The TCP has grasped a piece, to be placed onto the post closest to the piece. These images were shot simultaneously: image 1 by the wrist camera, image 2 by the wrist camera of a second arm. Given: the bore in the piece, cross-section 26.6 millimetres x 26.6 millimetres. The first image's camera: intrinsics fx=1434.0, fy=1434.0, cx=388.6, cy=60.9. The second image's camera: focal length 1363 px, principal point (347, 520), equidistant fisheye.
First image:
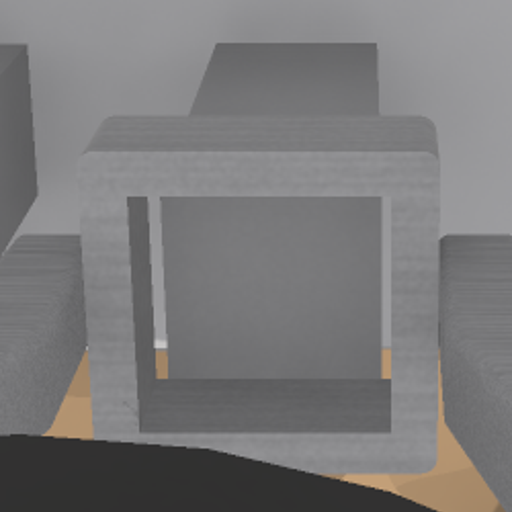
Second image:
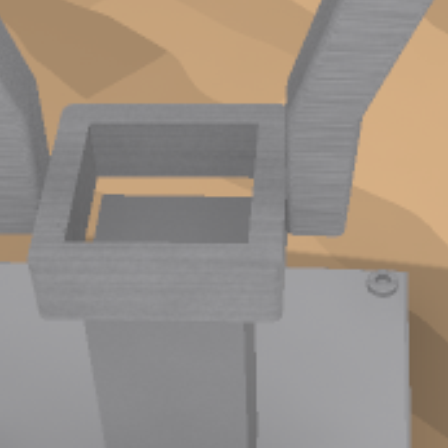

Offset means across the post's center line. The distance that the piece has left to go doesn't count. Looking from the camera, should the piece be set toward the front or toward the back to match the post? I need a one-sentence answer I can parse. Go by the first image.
It should be set toward the back.
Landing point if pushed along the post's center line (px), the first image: (271, 269)
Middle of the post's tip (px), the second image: (169, 249)
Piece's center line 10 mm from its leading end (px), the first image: (263, 310)
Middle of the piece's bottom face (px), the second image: (170, 234)
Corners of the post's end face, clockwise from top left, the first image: (159, 190), (381, 188), (382, 388), (168, 390)
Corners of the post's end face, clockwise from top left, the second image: (102, 194), (252, 197), (243, 309), (81, 305)
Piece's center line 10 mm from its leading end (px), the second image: (165, 187)
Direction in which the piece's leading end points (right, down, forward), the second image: [-0.02, 0.55, 0.84]
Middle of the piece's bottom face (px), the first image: (271, 271)
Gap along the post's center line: 0.5 mm

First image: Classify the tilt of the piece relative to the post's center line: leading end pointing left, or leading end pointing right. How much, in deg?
1° right
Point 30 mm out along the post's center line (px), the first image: (253, 430)
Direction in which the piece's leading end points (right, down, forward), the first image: [0.00, -0.27, 0.96]
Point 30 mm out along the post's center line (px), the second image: (157, 98)
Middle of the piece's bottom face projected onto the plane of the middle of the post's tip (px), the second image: (170, 237)

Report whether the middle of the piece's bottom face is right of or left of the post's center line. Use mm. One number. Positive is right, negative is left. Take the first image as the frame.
-0.6
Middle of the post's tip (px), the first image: (273, 291)

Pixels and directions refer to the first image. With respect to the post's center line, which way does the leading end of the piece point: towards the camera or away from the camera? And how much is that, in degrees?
0°

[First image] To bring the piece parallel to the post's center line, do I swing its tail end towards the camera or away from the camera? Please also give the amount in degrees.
0°
